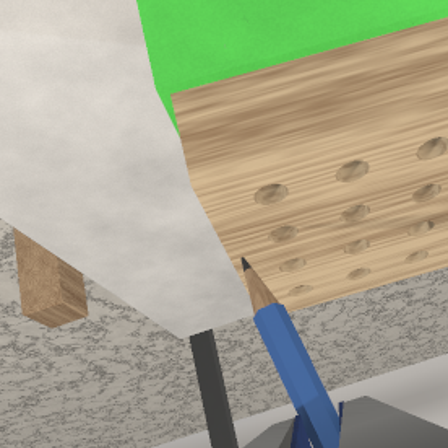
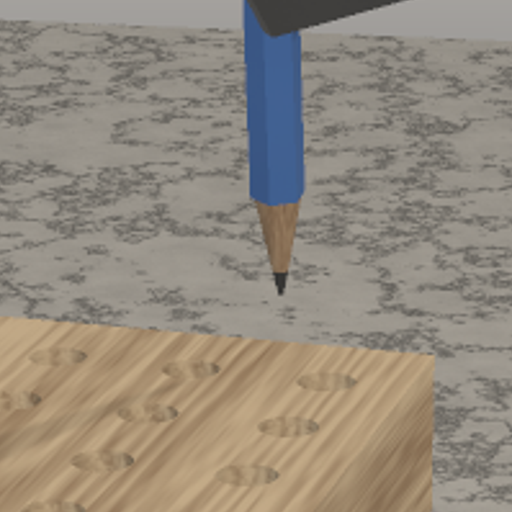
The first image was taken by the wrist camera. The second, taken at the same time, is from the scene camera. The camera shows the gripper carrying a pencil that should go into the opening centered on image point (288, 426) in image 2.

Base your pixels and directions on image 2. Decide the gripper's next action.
Tilt the pencil's tail end 10.3° away from the camera, pivoting on its leading end. Shift the pencil 1.1 mm right and 35.9 mm toward the camera. Then slide it straight in.
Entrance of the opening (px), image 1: (352, 171)
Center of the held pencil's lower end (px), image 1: (242, 257)
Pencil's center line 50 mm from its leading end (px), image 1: (322, 423)
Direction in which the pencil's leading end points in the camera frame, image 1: [-0.43, -0.83, 0.35]
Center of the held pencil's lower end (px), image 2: (281, 294)
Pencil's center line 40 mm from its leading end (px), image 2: (273, 61)
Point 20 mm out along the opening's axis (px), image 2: (288, 299)
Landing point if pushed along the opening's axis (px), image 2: (280, 352)
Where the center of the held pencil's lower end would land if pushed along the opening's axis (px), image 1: (234, 227)
